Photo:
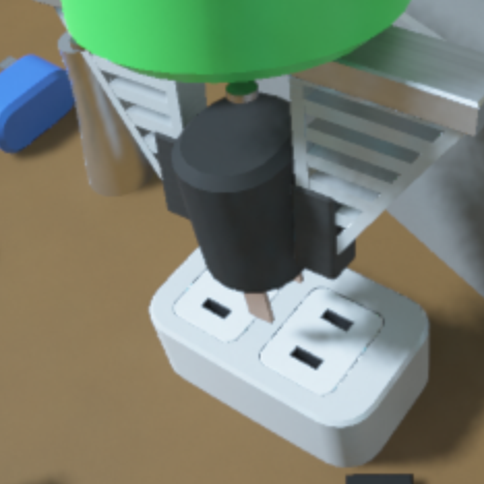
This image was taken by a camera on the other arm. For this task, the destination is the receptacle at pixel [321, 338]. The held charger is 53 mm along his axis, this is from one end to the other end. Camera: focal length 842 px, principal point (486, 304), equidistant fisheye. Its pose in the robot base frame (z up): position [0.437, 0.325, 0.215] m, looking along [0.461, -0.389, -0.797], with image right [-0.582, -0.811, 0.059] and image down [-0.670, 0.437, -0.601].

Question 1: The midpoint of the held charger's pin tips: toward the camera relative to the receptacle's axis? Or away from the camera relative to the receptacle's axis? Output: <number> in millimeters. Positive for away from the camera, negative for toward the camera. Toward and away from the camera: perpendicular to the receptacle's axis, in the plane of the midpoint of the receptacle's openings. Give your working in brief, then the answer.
Tip at (277, 297), receptacle at (321, 338)
Gap along the axis ≈ 8.9 mm
Pushed straight in, it lands at (282, 320)
Its miss has a component of 26.0 px away from the camera
Scale that way ≈ 3.39 px/mm
Offset = 26.0 / 3.39 = 7.7 mm
So: 7.7
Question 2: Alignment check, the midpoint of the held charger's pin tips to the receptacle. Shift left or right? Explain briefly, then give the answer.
Tip at (277, 297), receptacle at (321, 338)
Gap along the axis ≈ 8.9 mm
Pushed straight in, it lands at (282, 320)
Its miss has a component of 35.1 px left
Scale that way ≈ 4.15 px/mm
Offset = 35.1 / 4.15 = 8.5 mm
So: right
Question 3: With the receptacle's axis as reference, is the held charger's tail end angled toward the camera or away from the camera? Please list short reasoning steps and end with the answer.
Tip at (277, 297)
50 mm back along its center line: (239, 143)
If it were straight, that would be at (243, 136)
The difference has a component of 5.5 px toward the camera
At about 3.44 px/mm, that's 5.5 / 3.44 = 1.6 mm
Its tail end leans asin(1.6 / 50) = 2° that way, so its tip points away from the camera
So: toward
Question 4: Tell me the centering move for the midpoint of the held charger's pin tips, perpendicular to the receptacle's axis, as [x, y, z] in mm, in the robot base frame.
[-10.0, -5.5, 0.0]
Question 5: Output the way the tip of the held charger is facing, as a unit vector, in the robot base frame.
[0.02, -0.03, -1.00]
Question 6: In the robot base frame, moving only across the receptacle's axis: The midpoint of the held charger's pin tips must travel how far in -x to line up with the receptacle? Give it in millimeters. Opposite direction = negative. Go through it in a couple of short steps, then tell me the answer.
Move right ≈ 8.4 mm, along [-0.33, -0.95, 0.00]
Move away from the camera ≈ -7.7 mm, along [0.95, -0.33, 0.00]
x: 8.4 × -0.33 + -7.7 × 0.95 = -10.1 mm
So: 10.1
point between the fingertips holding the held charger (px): (257, 232)
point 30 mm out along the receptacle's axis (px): (308, 256)
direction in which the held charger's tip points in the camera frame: [-0.05, 0.57, 0.82]
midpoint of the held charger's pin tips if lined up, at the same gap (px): (318, 316)
